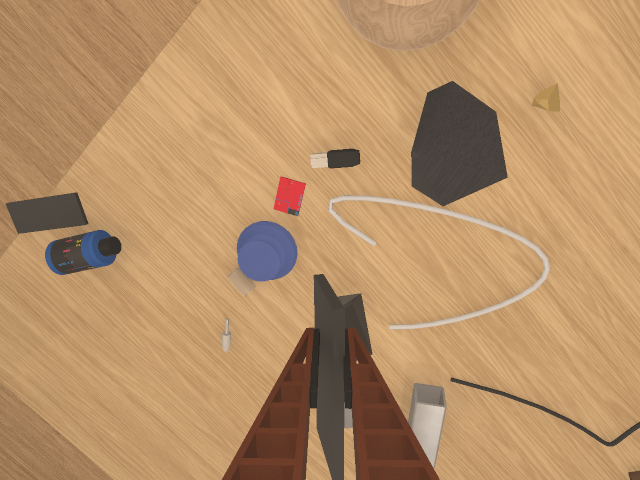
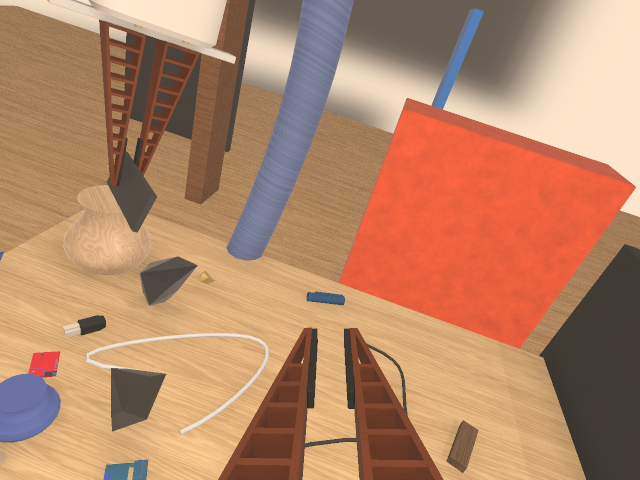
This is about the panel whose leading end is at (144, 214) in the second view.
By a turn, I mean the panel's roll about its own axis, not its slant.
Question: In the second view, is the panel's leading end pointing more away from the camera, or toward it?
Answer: toward
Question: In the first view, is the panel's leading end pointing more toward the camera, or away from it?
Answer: away
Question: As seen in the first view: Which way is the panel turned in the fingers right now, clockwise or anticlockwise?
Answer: anticlockwise
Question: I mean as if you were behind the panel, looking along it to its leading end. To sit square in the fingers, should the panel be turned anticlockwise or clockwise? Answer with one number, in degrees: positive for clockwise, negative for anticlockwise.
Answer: +14.6
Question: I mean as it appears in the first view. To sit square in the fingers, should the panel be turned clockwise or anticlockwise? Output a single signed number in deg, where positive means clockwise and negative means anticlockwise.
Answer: +14.6
